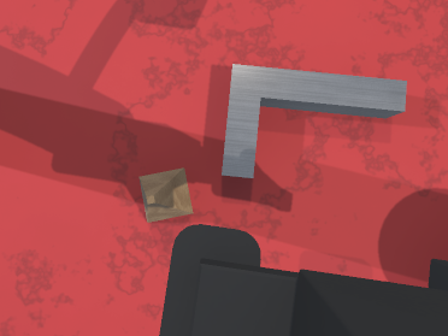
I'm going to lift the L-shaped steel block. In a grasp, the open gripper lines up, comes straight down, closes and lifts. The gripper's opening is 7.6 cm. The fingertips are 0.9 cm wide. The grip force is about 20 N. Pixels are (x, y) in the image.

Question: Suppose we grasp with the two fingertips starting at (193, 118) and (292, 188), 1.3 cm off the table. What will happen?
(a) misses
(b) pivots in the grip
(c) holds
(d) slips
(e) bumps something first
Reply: b
